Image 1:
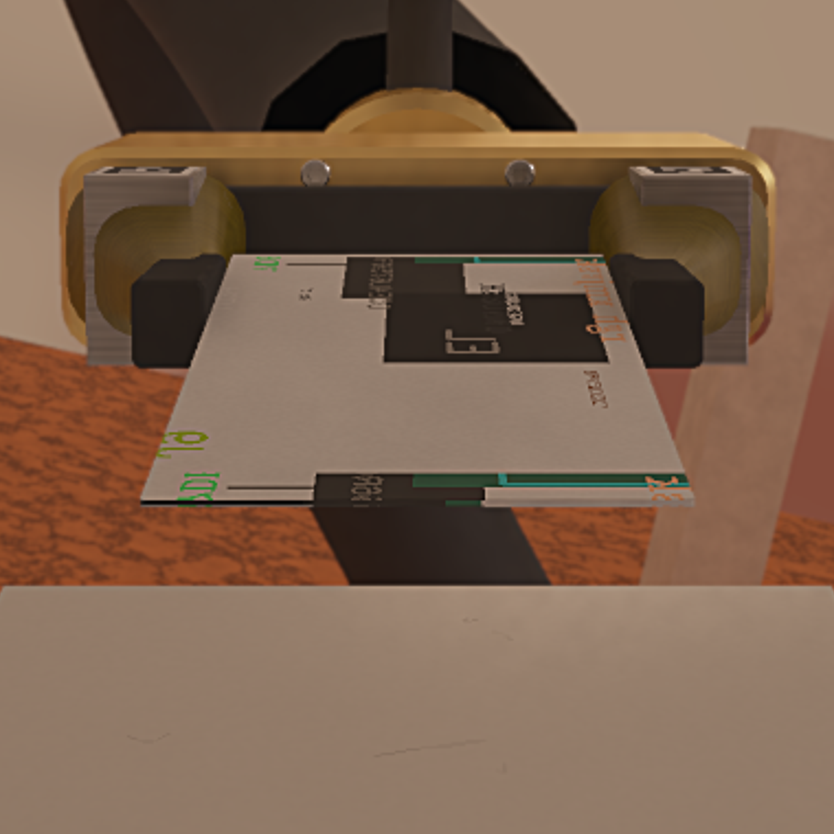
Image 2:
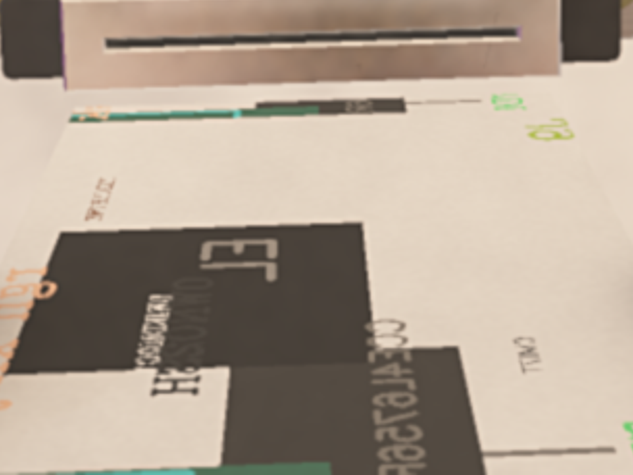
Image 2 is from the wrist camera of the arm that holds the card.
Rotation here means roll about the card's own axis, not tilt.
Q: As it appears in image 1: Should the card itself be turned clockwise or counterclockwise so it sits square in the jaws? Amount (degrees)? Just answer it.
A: 0°

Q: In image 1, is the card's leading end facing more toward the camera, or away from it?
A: Toward
